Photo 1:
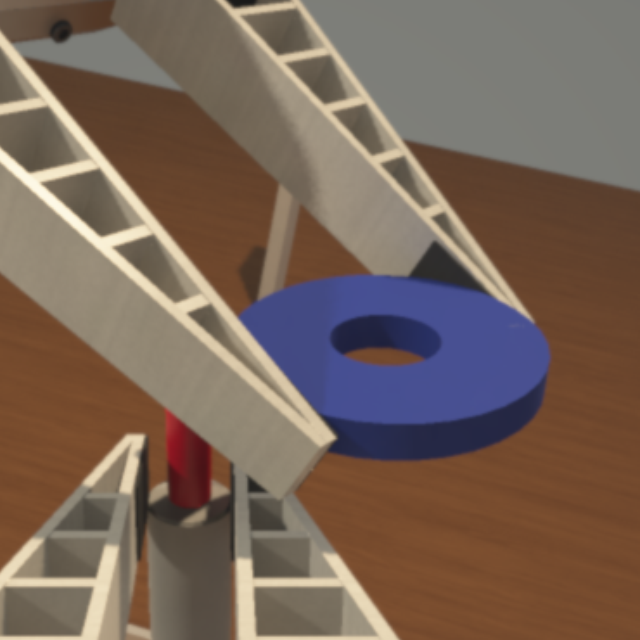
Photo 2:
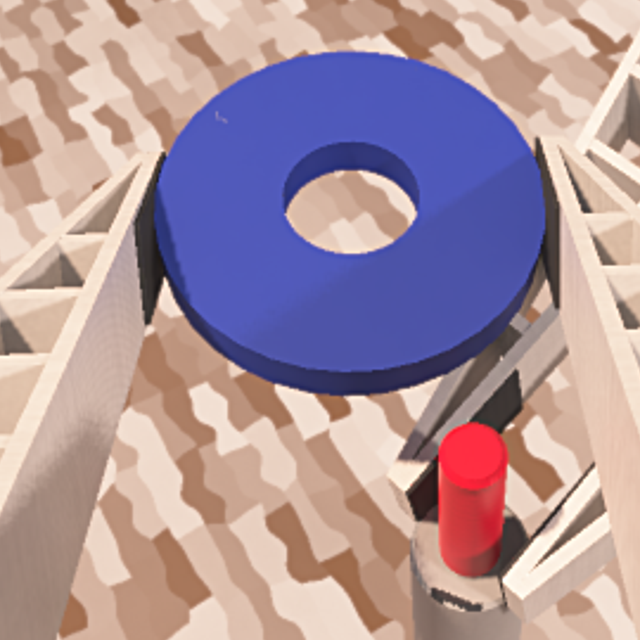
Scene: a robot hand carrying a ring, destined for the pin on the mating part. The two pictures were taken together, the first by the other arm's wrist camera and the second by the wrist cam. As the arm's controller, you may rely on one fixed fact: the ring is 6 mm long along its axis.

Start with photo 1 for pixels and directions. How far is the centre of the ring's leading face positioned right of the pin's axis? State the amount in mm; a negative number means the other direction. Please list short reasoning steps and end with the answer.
Leading end at (383, 373), pin at (188, 359)
Gap along the axis ≈ 3.3 mm
Pushed straight on, it lands at (381, 392)
Its miss has a component of 194.0 px right
Scale that way ≈ 6.37 px/mm
Offset = 194.0 / 6.37 = 30.5 mm
Answer: 30.5
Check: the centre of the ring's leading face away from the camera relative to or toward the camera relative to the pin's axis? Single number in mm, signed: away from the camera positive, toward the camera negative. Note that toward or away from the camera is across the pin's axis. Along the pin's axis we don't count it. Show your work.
Photo 1: leading end at (383, 373), pin at (188, 359)
Photo 2: leading end at (351, 224), pin at (473, 452)
Let g be the gap along the axis, d the offset away from photo 1's camera, and s the offset to the right in photo 1
s ≈ 30.4 mm
In photo 1 it looks -2.4 mm out along the axis: 0.89 g + 0.45 d - 0.05 s = -2.4
In photo 2 it looks 26.1 mm out along the axis: 0.43 g - 0.66 d + 0.62 s = 26.1
Solving: g = 3.4 mm, d = -8.7 mm
Answer: -8.7
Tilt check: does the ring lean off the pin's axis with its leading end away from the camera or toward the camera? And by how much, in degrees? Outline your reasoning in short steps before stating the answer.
If it were straight, the ring would be seen about 63° from end-on
It's seen about 61° from end-on
Its back end leans 63 - 61 = 2° toward the camera, so its leading end points away from the camera
Answer: away, 2 degrees
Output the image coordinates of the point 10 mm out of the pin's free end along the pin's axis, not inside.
(187, 302)
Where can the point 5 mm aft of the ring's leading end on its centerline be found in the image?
(384, 344)
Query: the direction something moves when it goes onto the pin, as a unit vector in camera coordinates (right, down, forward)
[-0.01, 0.89, 0.45]
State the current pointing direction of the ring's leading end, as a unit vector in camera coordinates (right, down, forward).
[0.03, 0.87, 0.48]
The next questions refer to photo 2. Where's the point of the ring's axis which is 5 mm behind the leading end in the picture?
(351, 200)
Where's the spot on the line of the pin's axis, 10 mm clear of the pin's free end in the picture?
(475, 410)
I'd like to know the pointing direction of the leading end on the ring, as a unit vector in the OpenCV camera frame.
[-0.03, 0.67, 0.74]
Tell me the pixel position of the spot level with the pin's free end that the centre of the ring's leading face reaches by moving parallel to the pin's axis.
(352, 238)
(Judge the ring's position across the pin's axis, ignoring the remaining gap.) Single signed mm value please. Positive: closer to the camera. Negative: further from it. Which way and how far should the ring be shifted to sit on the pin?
28.8
